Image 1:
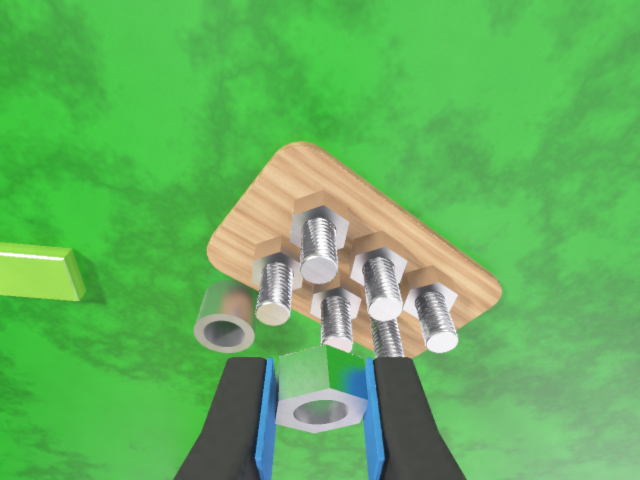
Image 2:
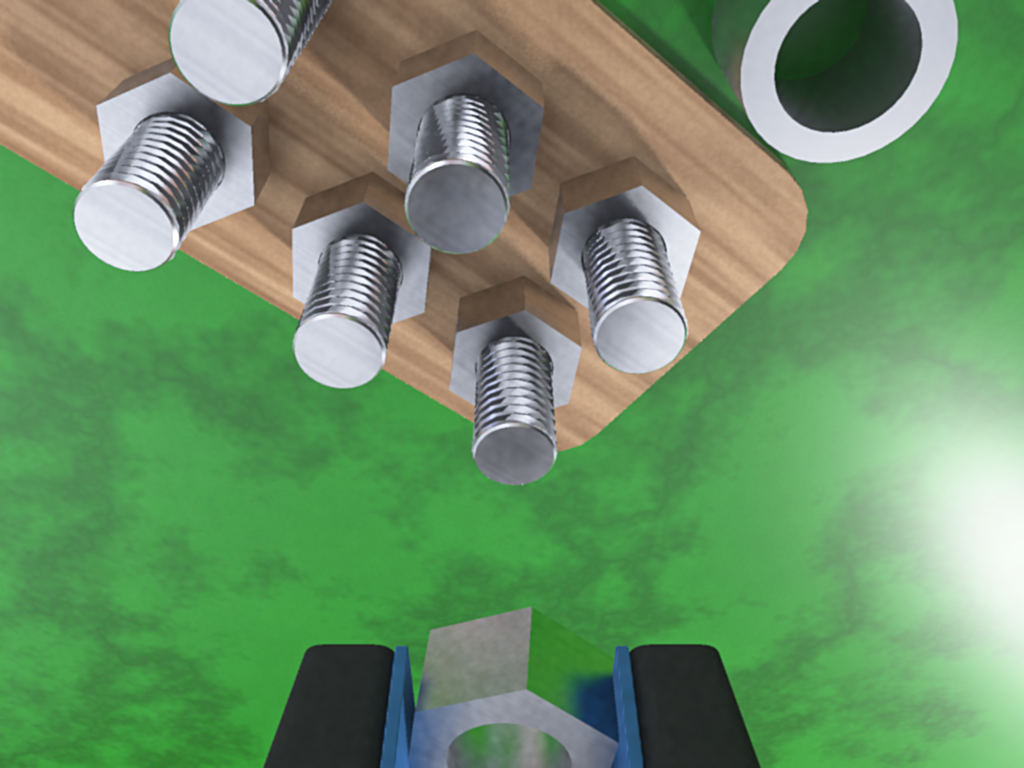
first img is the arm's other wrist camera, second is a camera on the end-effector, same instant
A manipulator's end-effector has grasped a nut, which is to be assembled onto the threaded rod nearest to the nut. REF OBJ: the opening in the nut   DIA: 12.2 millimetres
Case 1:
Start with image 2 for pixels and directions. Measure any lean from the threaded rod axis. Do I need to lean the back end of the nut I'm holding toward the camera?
No.
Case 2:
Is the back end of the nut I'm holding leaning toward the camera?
Yes.
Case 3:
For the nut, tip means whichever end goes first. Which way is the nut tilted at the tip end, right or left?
Right
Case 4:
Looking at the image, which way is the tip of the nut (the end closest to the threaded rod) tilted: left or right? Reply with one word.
right
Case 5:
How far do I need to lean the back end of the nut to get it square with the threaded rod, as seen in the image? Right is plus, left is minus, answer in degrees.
4°
